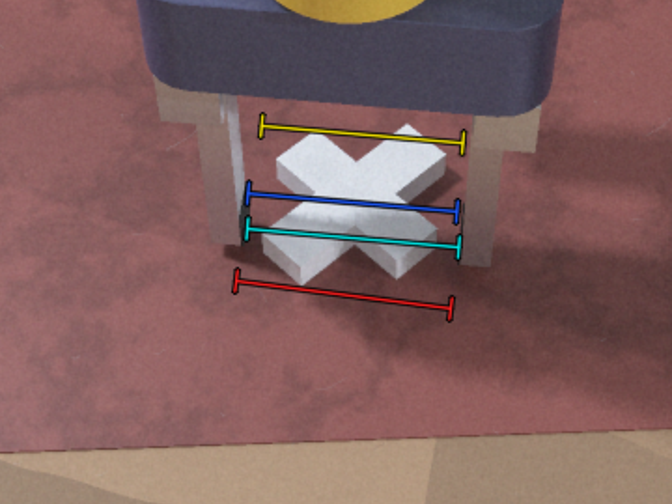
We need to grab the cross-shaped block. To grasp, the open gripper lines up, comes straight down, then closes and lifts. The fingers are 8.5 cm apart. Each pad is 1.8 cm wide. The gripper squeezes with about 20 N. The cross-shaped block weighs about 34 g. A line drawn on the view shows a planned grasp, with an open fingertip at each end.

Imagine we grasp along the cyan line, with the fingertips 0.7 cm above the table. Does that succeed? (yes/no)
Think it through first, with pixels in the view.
Open fingertips: (247, 228) and (458, 247)
Way in: clear.
The fingers overlap it by 0.6 cm from their tips.
Width at the pads: 6.8 cm
Once gripped, the pads press on it head-on.
Weight: about 34 g
Center of mass: (355, 203), 1.8 cm horizontally from the middle of where it's gripped
The pads can hold that.
Answer: yes
